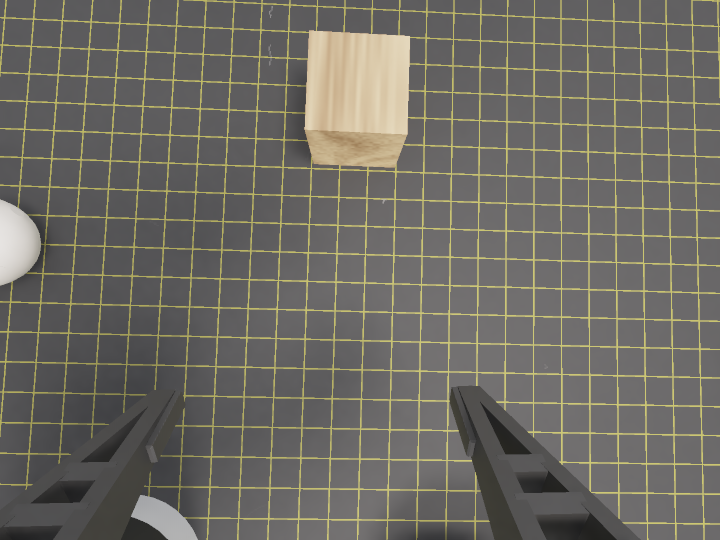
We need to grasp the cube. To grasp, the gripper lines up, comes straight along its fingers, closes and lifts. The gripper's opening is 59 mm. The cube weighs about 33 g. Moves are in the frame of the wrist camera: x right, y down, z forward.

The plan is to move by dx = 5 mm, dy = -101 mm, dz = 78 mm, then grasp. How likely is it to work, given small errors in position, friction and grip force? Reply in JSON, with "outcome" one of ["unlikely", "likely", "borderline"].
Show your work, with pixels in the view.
Open fingertips: (280, 98) and (418, 99)
Their height above the table: 17 mm
Way in: clear.
The fingers overlap it by 26 mm from their tips.
Width at the pads: 37 mm
Once gripped, the pads press on it head-on.
Weight: about 33 g
Center of mass: (356, 106)
The pads can hold that.
Answer: {"outcome": "likely"}

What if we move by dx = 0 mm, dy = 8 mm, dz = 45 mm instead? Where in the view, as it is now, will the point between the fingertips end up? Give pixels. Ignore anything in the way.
(332, 374)

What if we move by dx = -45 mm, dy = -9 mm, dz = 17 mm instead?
(157, 341)

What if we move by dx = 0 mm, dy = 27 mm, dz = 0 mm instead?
(318, 518)
